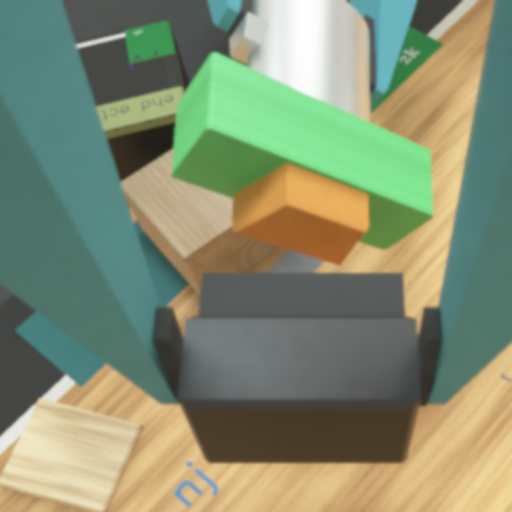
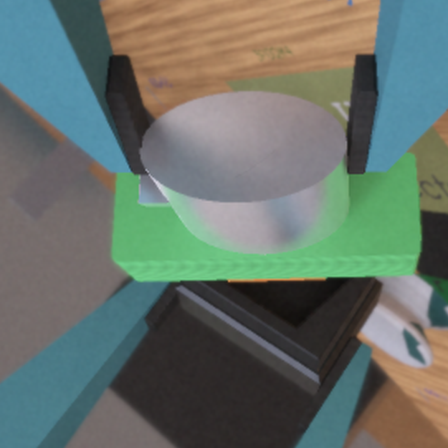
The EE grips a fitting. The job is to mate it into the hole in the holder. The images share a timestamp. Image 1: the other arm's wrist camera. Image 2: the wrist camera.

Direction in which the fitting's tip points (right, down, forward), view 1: [0.00, 0.95, -0.30]
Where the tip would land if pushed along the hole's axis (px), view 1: (306, 305)
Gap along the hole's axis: 14.8 mm
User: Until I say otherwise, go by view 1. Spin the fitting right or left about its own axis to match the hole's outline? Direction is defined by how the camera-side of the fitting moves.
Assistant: Left
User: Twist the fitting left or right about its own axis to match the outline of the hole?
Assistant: Left
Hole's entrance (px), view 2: (278, 269)
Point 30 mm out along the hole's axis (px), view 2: (276, 205)
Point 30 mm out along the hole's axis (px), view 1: (308, 171)
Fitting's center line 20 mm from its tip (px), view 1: (309, 139)
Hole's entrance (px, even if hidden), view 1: (305, 307)
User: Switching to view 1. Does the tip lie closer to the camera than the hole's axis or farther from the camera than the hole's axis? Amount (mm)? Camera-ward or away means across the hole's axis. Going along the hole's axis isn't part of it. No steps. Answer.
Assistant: 0.5 mm closer
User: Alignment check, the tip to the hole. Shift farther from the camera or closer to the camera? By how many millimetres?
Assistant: 0.5 mm farther
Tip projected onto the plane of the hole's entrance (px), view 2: (278, 271)
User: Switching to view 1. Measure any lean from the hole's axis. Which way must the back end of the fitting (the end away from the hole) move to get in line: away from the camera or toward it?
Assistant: Away from the camera
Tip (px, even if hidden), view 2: (277, 243)
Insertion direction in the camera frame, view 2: [0.01, 0.45, 0.89]
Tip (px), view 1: (307, 235)
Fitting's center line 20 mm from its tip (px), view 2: (265, 210)
